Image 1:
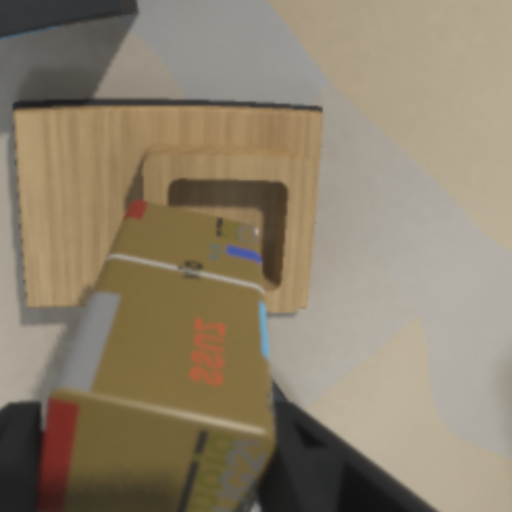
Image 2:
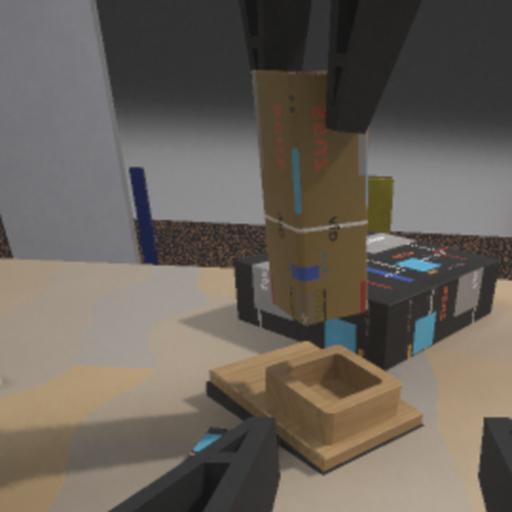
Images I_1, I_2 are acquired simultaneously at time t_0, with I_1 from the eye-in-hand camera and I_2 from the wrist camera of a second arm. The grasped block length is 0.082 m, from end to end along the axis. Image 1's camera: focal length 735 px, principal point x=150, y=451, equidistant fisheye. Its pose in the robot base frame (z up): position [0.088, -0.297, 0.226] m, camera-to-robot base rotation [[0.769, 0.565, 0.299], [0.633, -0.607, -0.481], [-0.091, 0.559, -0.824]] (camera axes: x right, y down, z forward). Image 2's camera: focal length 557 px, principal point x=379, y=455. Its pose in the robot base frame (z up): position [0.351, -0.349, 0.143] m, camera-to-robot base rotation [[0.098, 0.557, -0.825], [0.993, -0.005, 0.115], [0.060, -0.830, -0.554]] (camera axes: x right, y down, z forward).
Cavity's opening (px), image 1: x=226, y=236
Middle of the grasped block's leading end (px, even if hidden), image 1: x=182, y=270
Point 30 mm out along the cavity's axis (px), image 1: x=238, y=274
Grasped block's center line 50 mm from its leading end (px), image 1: x=163, y=379
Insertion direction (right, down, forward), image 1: [0.00, -0.56, 0.83]
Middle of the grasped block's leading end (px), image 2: x=319, y=307
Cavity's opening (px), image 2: x=334, y=376
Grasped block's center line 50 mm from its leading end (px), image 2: x=313, y=176
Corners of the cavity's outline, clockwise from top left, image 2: x=283, y=370, x=338, y=352, x=385, y=381, x=331, y=403
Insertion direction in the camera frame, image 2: [-0.12, 0.79, 0.60]
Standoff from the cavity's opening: 27 mm
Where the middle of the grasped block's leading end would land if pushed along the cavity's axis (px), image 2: x=315, y=363
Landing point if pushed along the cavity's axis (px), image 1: x=178, y=236
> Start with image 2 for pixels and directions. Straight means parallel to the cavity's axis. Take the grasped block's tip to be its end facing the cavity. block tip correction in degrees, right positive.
-6
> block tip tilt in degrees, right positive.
6
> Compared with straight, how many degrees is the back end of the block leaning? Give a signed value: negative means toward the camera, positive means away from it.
+3°
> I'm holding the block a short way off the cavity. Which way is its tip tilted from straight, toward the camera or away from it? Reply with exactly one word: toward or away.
toward
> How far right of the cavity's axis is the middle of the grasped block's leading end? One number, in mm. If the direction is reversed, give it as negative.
-9
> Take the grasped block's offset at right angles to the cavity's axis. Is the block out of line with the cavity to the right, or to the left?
left
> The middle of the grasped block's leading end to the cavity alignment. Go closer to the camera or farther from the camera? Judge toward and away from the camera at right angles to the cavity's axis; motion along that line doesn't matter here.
Closer
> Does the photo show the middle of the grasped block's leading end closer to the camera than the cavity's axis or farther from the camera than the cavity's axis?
Farther
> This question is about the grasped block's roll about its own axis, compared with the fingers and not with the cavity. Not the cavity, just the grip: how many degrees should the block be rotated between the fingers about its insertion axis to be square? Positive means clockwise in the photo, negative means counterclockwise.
-11°
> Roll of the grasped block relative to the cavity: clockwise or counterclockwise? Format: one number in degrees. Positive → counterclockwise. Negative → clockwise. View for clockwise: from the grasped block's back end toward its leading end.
-11
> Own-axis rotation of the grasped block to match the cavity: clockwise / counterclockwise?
Counterclockwise
